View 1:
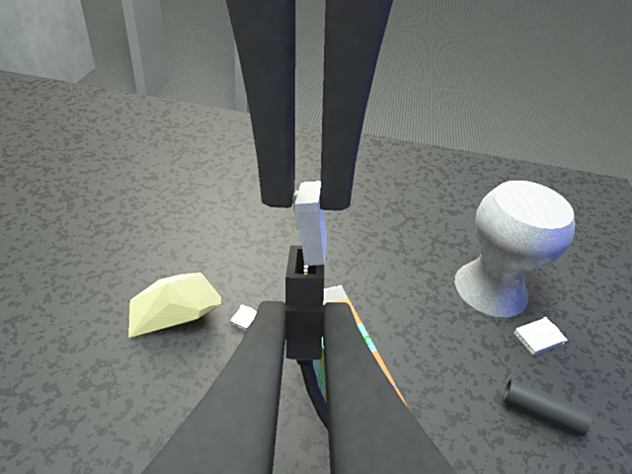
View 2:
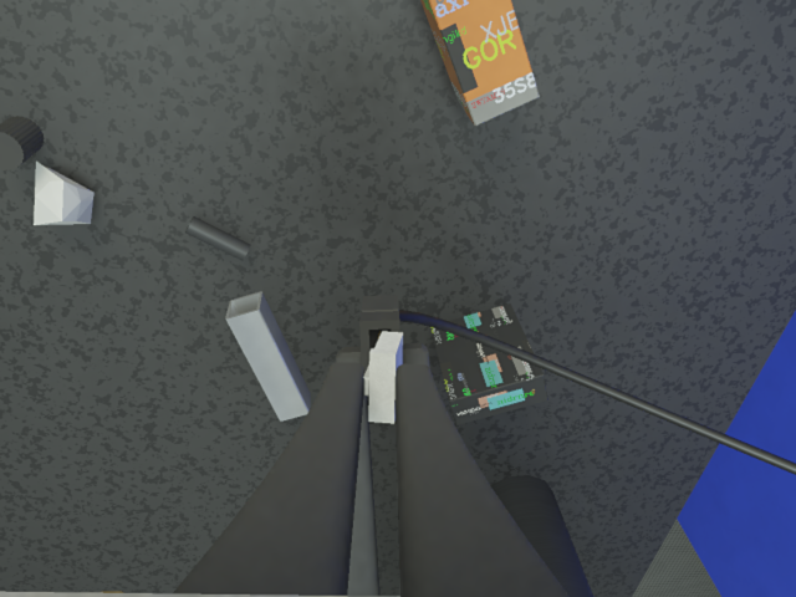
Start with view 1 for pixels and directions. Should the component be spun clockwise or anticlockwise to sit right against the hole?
anticlockwise
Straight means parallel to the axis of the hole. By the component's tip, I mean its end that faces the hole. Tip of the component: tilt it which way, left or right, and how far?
8° to the left
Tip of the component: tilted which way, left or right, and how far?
8° to the right
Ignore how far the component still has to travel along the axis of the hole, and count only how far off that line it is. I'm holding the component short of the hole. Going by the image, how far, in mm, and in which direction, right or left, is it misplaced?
2 mm, right
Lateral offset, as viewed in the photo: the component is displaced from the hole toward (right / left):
Right
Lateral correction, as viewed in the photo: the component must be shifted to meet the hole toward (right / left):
Left
